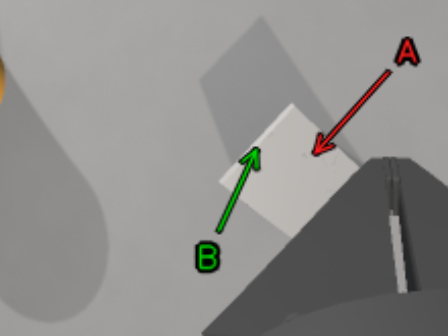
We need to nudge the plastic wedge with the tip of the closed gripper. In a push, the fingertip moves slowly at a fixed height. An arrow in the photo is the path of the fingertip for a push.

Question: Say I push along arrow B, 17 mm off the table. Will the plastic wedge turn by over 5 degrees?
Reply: Yes
